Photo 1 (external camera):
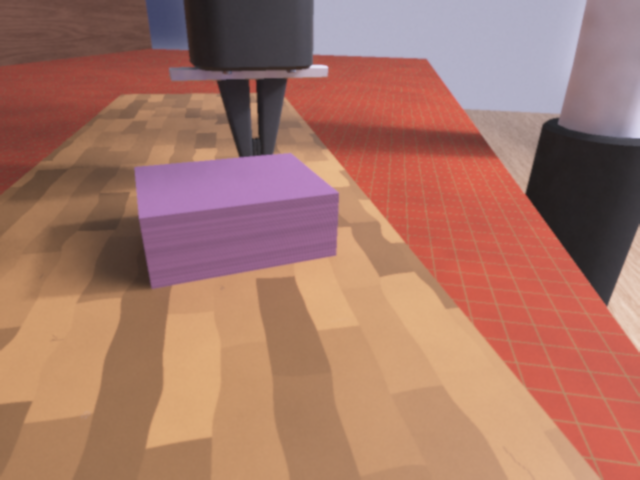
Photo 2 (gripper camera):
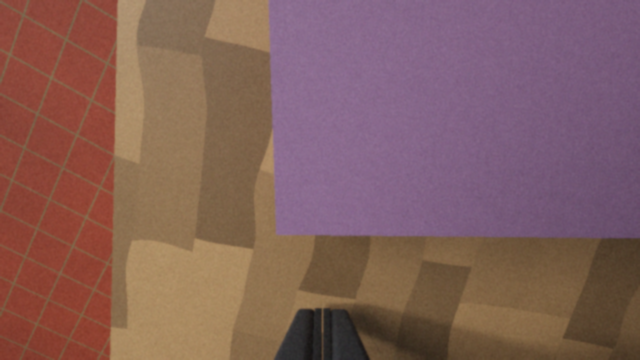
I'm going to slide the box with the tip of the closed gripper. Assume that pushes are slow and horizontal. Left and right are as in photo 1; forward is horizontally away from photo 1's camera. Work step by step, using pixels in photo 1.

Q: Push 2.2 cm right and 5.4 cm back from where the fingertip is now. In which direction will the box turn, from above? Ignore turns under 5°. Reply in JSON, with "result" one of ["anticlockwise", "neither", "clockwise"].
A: Center of mass: (232, 210)
Path: (257, 175) to (287, 211)
Looking along the push, its line passes 2.9 cm left of the center of mass.
Pushing on the left turns it clockwise.
Answer: {"result": "clockwise"}
